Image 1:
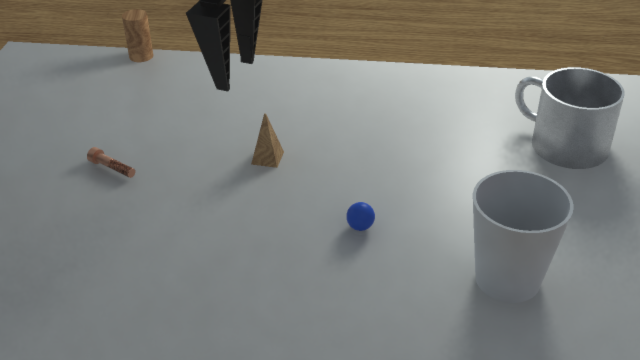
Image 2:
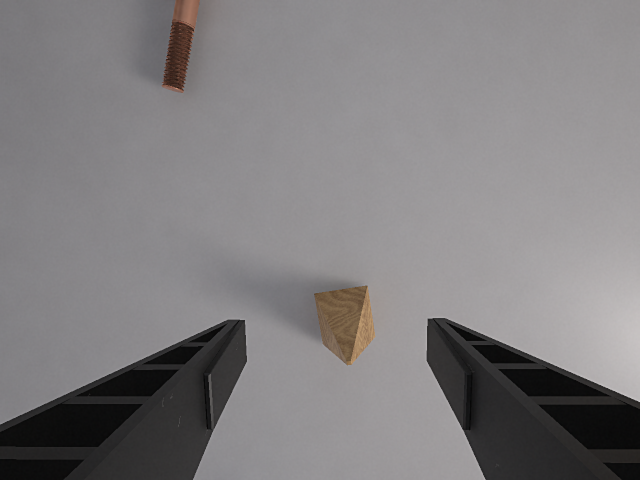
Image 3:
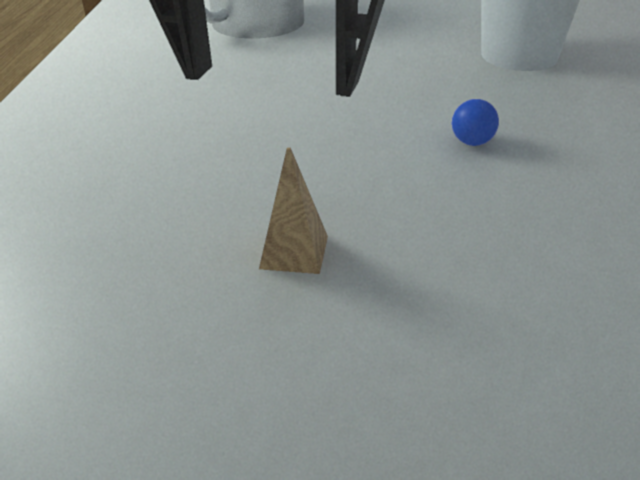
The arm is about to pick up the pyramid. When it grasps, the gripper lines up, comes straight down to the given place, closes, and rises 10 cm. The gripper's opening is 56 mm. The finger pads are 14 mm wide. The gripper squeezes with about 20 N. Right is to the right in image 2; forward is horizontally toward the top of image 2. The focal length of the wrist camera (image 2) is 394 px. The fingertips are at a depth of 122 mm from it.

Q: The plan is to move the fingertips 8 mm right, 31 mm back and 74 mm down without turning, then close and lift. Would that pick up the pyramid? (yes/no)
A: yes
